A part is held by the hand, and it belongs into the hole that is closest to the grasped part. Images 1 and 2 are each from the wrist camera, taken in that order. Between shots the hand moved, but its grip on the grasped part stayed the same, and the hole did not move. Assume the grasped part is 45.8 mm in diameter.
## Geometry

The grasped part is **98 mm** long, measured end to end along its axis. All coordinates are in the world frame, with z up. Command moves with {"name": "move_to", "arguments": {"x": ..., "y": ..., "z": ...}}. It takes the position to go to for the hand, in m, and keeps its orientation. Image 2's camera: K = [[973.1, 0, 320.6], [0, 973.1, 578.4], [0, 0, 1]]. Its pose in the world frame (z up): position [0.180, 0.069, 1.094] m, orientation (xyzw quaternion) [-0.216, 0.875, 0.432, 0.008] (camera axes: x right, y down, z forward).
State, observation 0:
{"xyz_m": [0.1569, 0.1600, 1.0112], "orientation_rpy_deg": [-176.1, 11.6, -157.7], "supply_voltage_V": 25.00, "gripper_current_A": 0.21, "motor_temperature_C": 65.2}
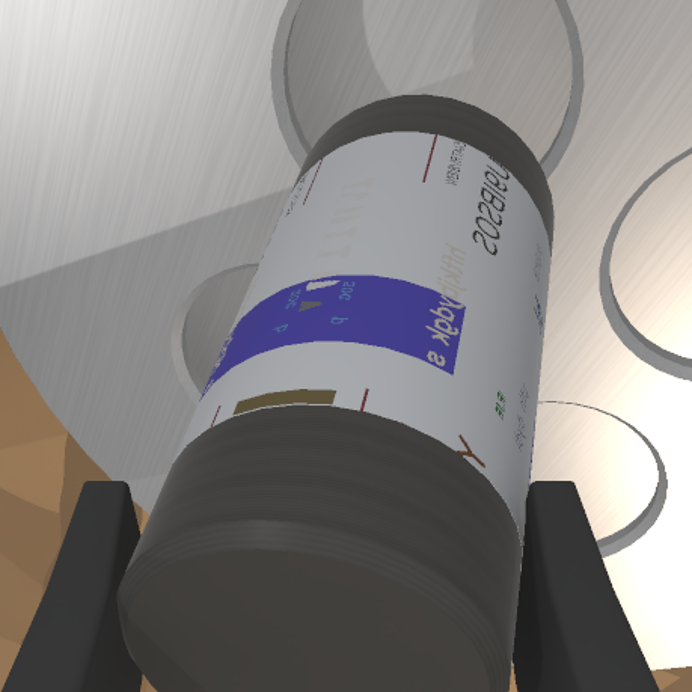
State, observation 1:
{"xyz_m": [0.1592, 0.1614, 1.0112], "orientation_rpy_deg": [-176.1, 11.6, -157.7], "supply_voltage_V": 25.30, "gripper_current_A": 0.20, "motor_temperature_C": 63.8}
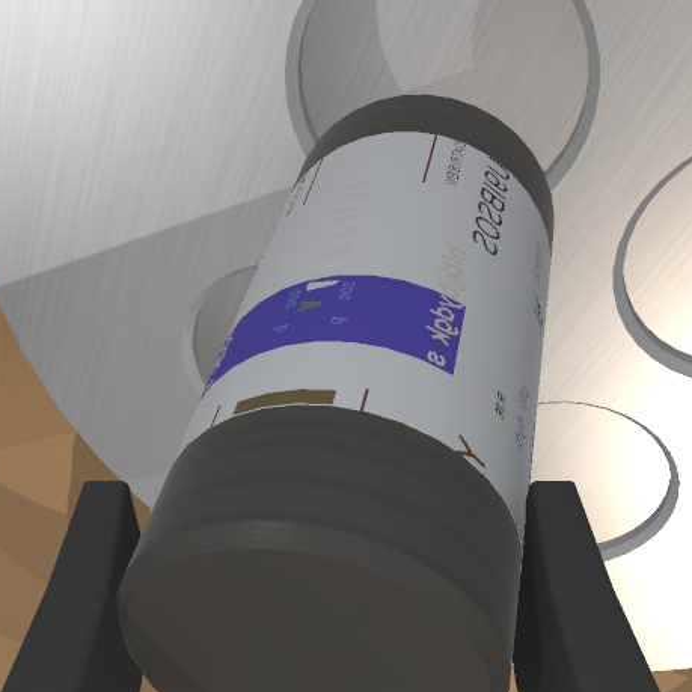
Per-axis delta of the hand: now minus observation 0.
[0.0023, 0.0014, 0.0000]
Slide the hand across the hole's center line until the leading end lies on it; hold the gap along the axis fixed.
{"name": "move_to", "arguments": {"x": 0.1650, "y": 0.1505, "z": 1.0112}}
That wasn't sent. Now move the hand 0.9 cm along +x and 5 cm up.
{"name": "move_to", "arguments": {"x": 0.1682, "y": 0.1614, "z": 1.0612}}
